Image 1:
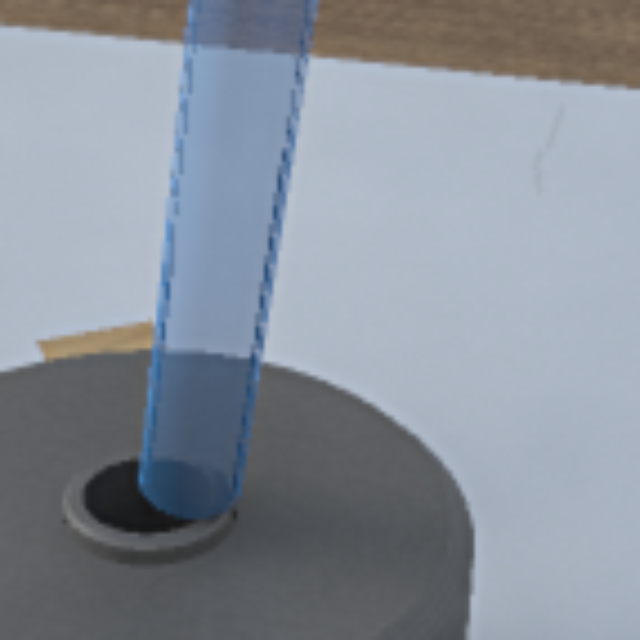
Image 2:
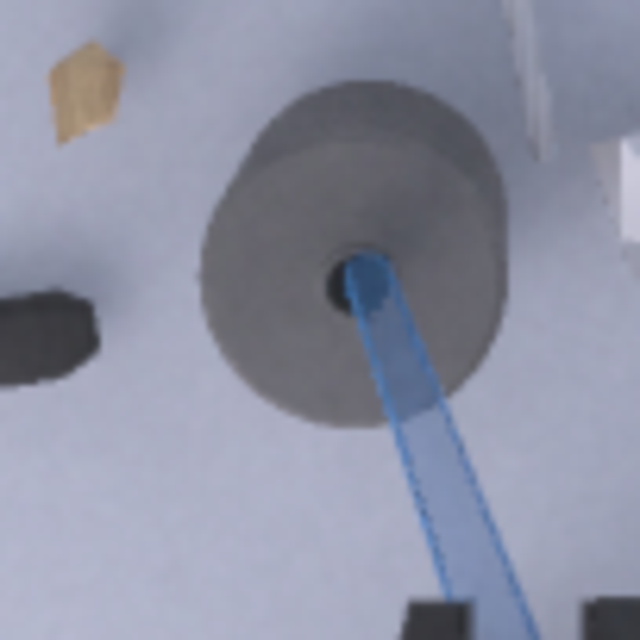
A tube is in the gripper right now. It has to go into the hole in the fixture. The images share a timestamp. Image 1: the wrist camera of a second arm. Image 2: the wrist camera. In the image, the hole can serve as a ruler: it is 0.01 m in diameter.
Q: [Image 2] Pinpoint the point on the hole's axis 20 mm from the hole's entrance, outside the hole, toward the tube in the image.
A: [343, 338]
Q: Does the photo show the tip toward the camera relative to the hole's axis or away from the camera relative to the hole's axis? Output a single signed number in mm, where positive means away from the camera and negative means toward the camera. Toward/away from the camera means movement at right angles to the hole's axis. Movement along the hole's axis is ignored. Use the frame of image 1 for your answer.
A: -0.4
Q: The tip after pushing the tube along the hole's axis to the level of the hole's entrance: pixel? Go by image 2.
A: [368, 271]
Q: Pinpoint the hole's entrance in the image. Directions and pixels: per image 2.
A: [357, 286]
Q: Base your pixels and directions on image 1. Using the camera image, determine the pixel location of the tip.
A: [190, 481]
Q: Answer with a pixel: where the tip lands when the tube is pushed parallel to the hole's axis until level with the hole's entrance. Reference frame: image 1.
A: [190, 496]
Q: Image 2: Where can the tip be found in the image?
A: [367, 274]
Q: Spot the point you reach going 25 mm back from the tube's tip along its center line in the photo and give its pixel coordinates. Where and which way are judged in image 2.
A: [391, 339]
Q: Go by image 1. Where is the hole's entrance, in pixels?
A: [149, 494]
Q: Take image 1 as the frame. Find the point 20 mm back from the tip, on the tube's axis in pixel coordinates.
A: [218, 269]
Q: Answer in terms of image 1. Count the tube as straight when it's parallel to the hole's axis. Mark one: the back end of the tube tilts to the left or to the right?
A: right
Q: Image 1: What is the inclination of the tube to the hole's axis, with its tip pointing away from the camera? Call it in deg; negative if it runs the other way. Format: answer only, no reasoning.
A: 11
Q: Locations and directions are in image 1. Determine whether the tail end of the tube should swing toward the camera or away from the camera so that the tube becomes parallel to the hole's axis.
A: away
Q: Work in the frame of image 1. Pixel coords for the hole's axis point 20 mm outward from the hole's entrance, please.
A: [141, 251]
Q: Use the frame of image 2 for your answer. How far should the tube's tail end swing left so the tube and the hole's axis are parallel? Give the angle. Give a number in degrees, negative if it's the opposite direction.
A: 12
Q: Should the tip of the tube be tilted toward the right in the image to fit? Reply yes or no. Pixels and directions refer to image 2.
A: yes
